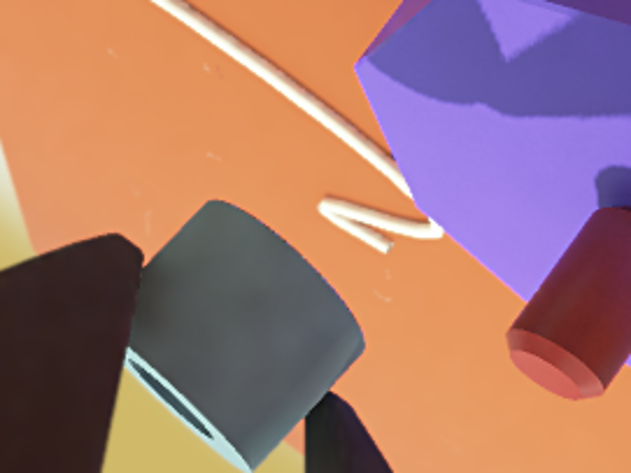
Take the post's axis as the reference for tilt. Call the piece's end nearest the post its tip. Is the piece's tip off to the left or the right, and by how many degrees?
The right, 6°
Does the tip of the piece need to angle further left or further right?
Further left
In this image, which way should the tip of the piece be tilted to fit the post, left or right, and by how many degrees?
Left, 6 degrees
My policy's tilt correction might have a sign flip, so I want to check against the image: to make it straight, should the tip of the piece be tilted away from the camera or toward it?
The tip should be tilted toward the camera.
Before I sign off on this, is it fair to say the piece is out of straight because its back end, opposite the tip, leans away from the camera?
No
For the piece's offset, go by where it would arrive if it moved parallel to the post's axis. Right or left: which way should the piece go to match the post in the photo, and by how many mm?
Right, 33.4 mm
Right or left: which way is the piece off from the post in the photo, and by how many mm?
Left, 33.4 mm
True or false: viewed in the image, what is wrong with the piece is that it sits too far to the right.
False
